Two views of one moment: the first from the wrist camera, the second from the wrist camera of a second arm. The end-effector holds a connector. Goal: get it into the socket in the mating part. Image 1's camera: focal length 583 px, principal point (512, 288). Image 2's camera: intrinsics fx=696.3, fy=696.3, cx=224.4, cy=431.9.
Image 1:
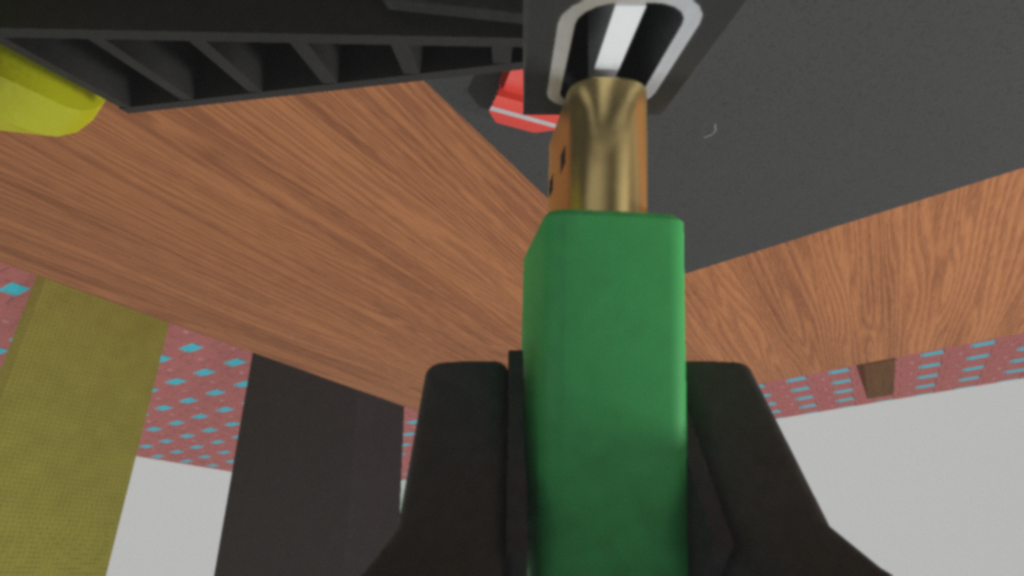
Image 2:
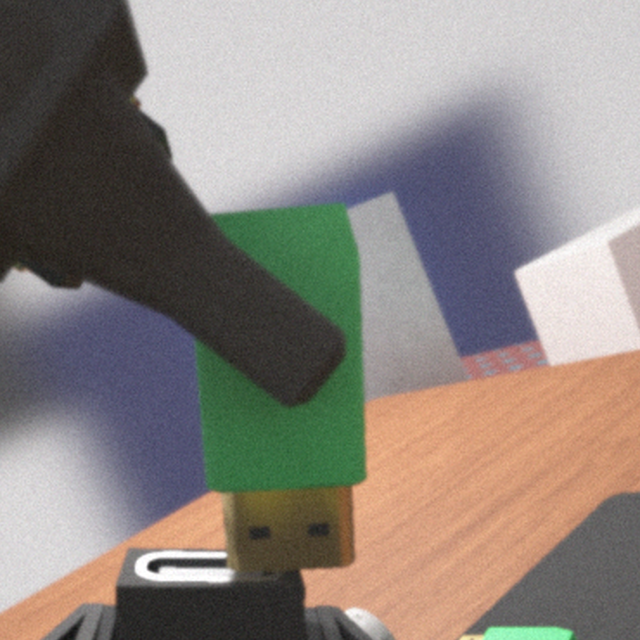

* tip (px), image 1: (592, 120)
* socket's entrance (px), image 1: (613, 62)
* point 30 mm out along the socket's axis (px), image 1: (616, 446)
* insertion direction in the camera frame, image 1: [0.00, -1.00, 0.05]
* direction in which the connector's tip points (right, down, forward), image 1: [0.03, -0.99, 0.14]
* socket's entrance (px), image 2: (211, 566)
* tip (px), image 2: (290, 561)
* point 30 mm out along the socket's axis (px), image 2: (214, 345)
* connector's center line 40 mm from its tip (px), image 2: (272, 259)
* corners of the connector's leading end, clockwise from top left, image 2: (228, 554), (351, 548), (358, 568), (225, 574)
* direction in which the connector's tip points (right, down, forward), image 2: [0.07, 0.97, 0.21]
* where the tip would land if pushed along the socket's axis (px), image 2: (290, 567)
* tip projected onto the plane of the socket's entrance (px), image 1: (592, 110)

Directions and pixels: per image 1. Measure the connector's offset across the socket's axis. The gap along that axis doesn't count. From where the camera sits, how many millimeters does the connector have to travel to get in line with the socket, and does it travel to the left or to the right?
1.8 mm, to the right

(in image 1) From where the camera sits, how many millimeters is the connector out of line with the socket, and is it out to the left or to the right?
1.8 mm, to the left

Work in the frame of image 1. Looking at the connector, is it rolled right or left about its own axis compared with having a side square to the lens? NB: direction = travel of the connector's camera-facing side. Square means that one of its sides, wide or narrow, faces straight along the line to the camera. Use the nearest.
right

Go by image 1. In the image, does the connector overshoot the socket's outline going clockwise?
Yes.

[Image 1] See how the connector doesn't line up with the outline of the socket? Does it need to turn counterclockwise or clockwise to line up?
counterclockwise

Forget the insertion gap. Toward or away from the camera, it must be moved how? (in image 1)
Toward the camera

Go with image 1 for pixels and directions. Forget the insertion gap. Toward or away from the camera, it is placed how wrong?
Too far away from the camera

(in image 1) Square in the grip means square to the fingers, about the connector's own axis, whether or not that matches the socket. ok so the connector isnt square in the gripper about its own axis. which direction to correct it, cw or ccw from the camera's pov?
ccw

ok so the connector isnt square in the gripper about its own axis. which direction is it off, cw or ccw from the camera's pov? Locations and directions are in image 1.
cw

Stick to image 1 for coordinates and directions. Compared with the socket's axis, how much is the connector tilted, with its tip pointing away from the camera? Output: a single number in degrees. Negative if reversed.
+6

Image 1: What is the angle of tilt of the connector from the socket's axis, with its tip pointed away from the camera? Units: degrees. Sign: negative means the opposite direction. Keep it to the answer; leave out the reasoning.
+6

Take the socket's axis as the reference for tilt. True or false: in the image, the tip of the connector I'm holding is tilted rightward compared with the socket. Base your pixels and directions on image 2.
True

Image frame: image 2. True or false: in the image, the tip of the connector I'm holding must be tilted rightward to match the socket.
False

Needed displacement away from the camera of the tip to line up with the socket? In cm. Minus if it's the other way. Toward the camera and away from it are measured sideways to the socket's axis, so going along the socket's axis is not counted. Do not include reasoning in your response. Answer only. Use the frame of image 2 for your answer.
-0.05
